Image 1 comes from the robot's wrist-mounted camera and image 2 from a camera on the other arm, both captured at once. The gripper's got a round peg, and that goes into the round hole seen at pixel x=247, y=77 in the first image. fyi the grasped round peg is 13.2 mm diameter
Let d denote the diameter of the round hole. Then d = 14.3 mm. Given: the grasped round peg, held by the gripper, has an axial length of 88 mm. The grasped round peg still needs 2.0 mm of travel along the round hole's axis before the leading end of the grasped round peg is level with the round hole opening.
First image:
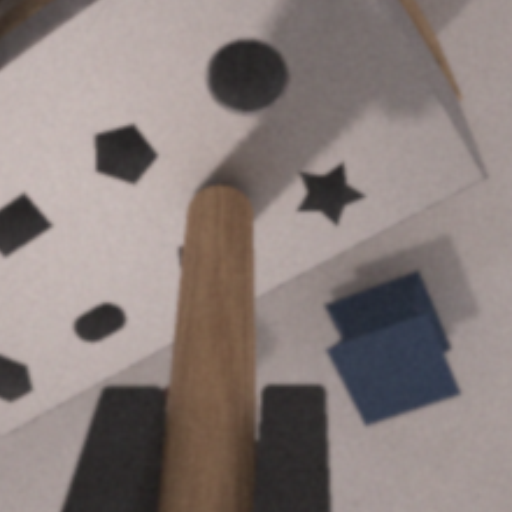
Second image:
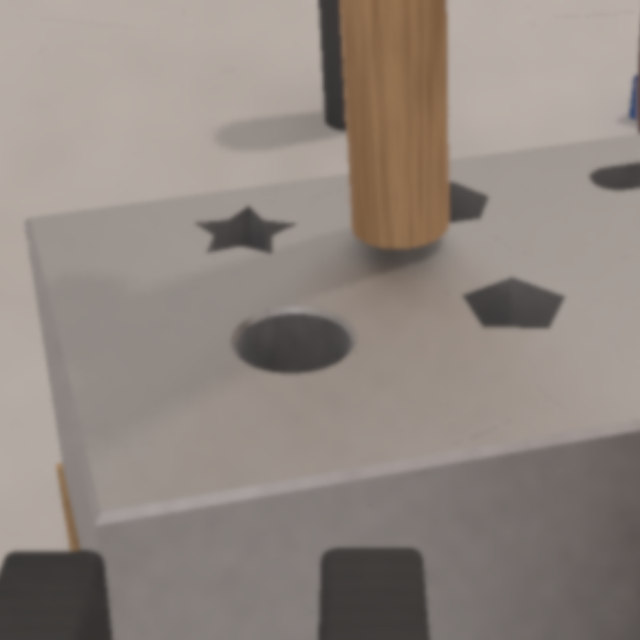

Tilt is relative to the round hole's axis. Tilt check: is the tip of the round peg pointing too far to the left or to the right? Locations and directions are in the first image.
left
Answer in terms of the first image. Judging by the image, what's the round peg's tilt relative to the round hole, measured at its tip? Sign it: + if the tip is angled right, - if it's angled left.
-3°
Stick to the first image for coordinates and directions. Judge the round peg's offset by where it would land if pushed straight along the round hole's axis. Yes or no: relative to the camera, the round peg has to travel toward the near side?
Yes
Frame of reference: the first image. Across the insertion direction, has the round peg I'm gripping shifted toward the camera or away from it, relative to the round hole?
It has shifted away from the camera.
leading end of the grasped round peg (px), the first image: [220, 215]
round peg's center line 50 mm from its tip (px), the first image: [213, 371]
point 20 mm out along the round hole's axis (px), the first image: [241, 118]
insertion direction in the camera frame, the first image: [0.02, -0.61, 0.79]
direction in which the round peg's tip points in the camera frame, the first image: [-0.03, -0.61, 0.79]
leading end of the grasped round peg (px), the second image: [400, 225]
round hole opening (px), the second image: [293, 339]
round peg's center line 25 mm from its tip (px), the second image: [394, 43]
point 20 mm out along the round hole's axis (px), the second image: [288, 190]
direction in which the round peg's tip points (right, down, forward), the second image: [0.06, 0.79, 0.61]
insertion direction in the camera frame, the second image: [0.02, 0.77, 0.63]
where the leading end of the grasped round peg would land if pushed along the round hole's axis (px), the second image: [400, 239]
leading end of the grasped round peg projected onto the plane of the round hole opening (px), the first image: [220, 210]
